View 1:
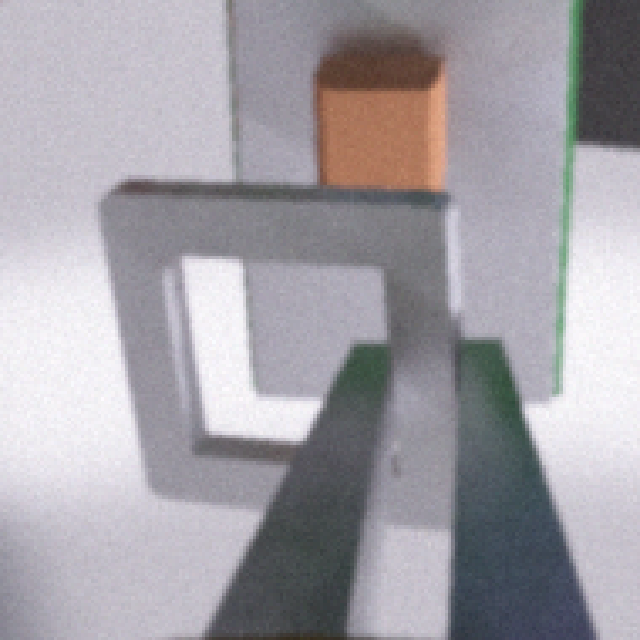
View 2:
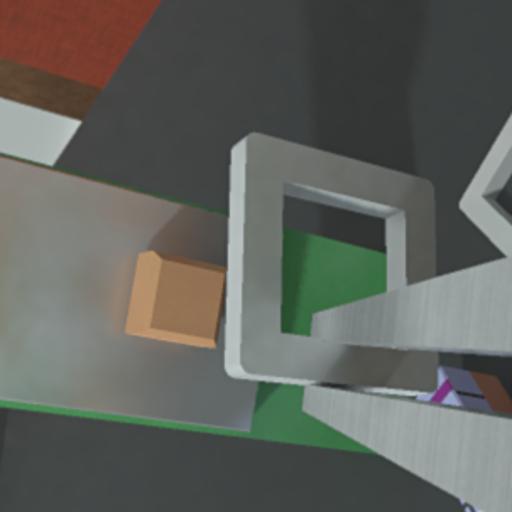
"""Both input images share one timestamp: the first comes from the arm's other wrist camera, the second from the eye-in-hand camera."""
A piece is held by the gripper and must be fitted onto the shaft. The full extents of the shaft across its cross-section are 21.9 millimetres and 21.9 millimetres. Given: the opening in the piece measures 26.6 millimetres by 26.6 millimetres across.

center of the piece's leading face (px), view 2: (328, 274)
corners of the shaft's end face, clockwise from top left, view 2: (161, 259), (225, 273), (213, 339), (149, 328)
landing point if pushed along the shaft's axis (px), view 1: (355, 142)
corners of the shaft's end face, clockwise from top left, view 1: (323, 90), (429, 91), (429, 190), (326, 188)
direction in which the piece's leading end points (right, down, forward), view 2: [-0.50, 0.16, 0.85]
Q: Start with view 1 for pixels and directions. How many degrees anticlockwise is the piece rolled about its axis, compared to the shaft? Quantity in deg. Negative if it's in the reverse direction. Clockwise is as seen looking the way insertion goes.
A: 3
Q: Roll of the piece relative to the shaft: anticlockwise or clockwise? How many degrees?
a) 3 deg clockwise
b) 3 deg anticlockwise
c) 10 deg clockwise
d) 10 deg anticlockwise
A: b
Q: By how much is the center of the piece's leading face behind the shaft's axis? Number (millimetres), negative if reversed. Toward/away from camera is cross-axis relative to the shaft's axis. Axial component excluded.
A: 1.4
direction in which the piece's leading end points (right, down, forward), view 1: [0.18, -0.34, 0.92]
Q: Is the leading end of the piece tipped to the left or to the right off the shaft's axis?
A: right
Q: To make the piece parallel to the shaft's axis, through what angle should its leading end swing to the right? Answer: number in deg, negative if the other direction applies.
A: -11
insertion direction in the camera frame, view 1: [-0.01, -0.38, 0.93]
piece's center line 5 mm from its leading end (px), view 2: (344, 268)
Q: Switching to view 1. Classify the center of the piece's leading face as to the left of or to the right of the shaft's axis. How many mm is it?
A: left, 3.5 mm
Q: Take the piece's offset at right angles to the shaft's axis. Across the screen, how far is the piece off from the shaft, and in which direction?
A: 3.5 mm to the left
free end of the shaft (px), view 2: (188, 300)
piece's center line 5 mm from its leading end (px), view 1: (281, 366)
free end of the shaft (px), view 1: (376, 140)
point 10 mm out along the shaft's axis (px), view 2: (202, 299)
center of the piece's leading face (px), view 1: (295, 346)
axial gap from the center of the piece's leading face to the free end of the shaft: 69.5 mm
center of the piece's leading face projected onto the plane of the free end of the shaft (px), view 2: (189, 285)
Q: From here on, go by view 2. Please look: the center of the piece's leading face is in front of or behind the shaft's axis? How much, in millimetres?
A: behind, 0.6 mm
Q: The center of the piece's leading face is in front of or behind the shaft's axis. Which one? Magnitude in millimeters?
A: behind, 0.6 mm
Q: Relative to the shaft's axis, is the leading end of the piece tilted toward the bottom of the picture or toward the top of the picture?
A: down
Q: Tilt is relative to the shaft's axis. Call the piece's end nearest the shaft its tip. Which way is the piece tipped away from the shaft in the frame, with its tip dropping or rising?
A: dropping
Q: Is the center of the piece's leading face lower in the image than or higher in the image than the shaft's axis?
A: higher
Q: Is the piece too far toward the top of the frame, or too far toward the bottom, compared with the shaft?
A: Too far toward the top
